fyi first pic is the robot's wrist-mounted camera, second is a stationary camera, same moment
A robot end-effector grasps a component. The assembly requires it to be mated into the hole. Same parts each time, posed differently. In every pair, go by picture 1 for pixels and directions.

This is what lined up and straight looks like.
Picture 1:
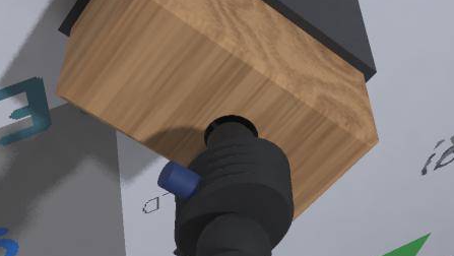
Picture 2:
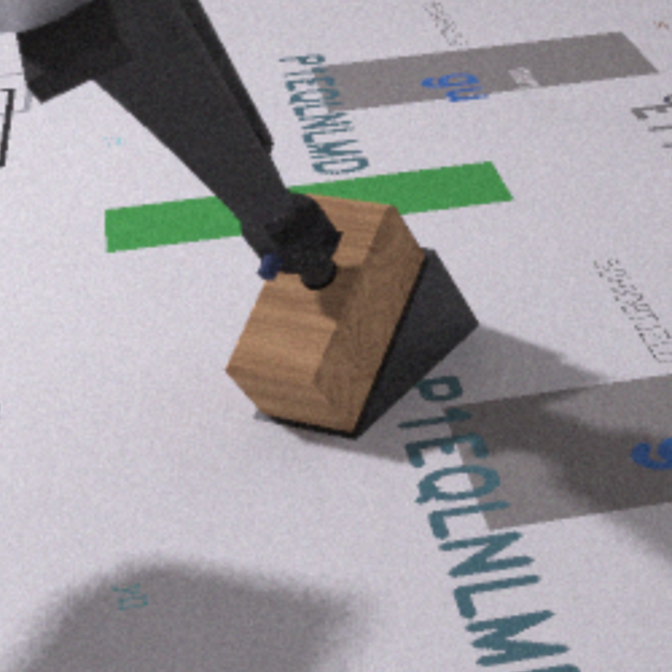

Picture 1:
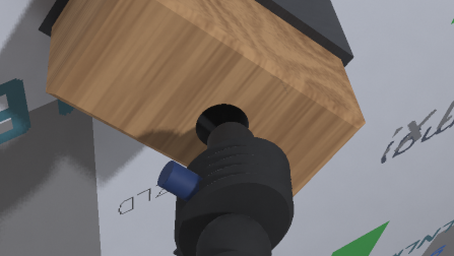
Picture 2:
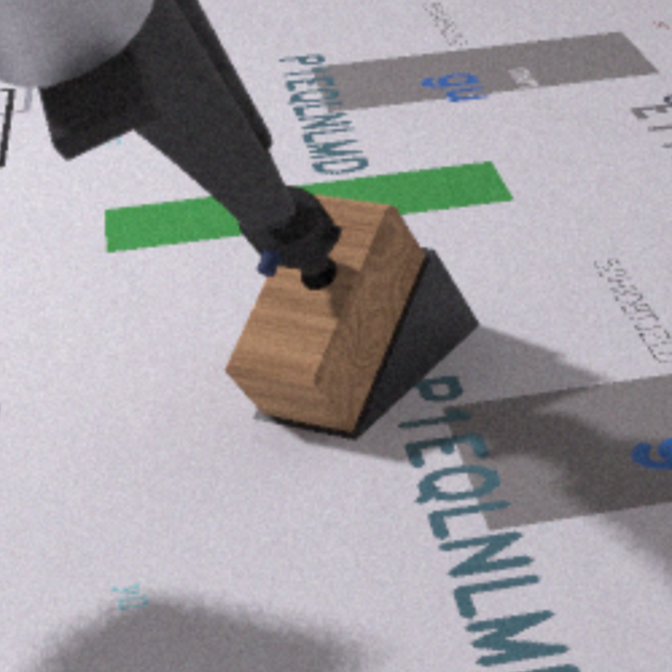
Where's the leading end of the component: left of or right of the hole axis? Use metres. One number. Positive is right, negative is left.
0.0013
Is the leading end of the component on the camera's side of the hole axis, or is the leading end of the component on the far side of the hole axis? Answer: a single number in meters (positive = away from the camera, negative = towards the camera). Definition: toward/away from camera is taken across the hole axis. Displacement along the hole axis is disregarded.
0.0007
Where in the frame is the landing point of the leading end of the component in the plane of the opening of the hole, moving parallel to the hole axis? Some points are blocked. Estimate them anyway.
(229, 128)

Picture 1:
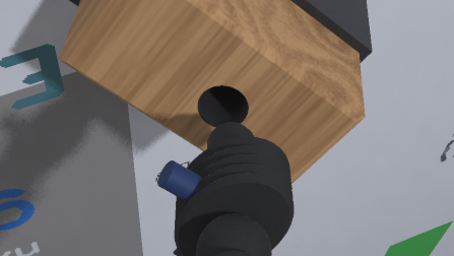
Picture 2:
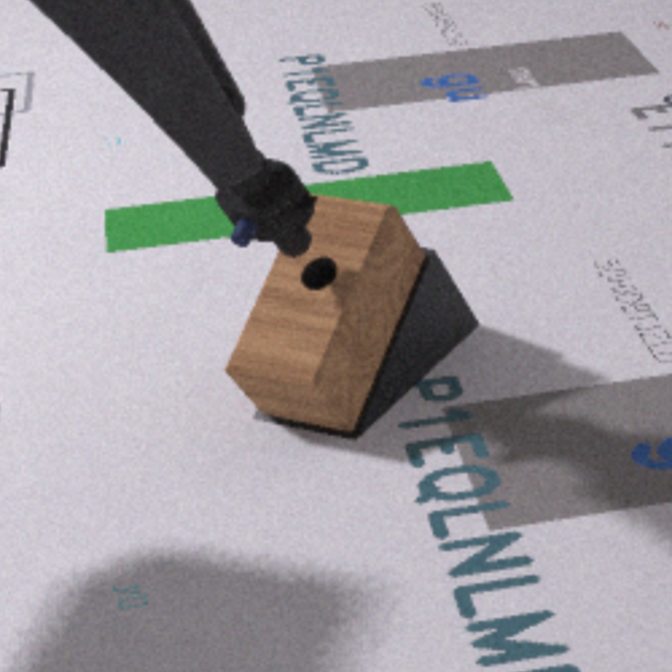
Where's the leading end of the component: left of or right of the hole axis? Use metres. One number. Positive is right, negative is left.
0.0022
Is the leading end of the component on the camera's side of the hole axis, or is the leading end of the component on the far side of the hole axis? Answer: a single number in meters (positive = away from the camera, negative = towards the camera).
-0.0011
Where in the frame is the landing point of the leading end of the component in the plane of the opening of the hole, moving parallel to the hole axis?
(234, 104)

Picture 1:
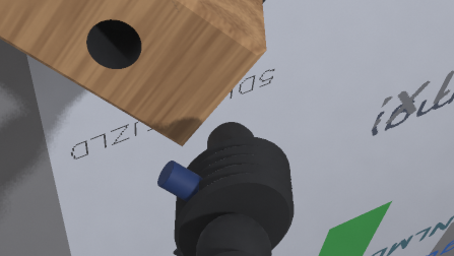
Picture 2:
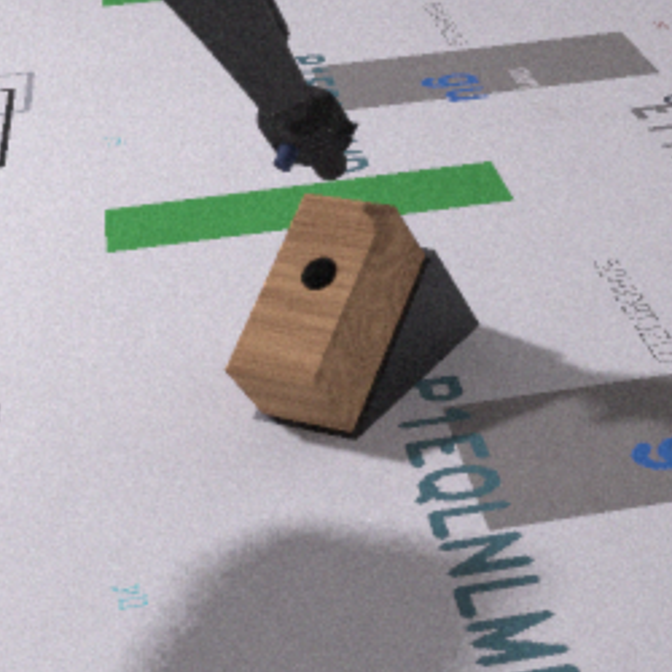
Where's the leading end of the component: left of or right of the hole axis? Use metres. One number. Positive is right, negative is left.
0.0231
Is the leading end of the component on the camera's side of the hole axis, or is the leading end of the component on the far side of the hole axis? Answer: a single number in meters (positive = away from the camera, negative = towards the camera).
0.0115
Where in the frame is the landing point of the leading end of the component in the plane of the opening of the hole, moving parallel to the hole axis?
(230, 106)

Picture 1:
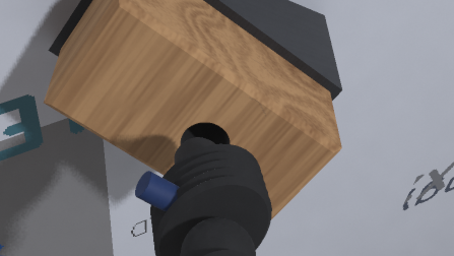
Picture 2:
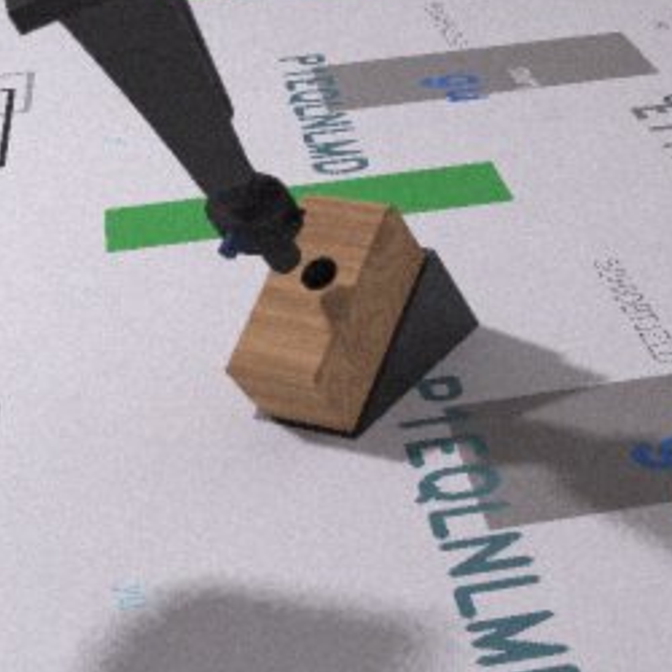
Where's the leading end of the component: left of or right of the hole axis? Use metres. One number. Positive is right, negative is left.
-0.0016
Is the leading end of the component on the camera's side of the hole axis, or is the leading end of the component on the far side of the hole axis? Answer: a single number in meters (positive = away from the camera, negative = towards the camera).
-0.0046
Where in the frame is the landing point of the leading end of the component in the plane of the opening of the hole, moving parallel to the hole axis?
(197, 124)
